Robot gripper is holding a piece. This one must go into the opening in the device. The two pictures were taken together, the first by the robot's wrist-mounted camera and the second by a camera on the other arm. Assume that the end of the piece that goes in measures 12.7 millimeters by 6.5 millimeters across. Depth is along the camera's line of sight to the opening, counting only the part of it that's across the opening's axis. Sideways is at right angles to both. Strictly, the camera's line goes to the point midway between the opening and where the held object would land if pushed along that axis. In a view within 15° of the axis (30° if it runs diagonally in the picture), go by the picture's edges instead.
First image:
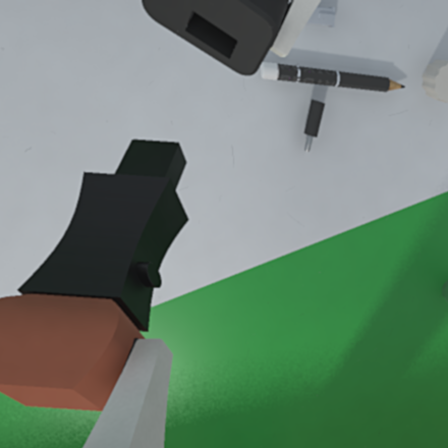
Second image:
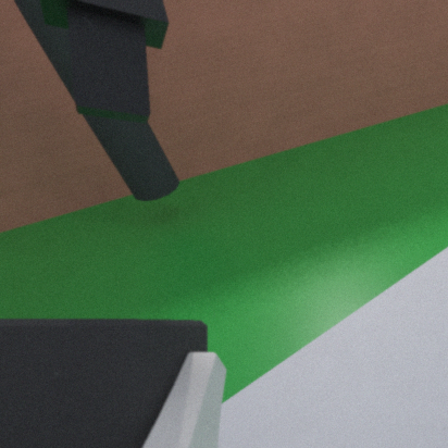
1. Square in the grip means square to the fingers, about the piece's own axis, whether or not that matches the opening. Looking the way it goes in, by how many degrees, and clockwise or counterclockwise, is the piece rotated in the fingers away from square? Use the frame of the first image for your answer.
It's rotated 3.6° clockwise away from square.
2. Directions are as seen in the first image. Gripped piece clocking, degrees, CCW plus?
-3.6°
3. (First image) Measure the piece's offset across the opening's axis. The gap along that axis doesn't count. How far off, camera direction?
6.0 mm too far from the camera.
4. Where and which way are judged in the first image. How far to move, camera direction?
6.0 mm toward the camera.
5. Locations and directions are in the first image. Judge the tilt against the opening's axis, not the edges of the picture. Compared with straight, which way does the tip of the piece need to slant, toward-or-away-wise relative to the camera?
Toward the camera
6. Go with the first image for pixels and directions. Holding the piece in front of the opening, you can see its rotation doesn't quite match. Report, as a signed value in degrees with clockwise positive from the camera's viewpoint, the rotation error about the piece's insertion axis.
-34.3 degrees
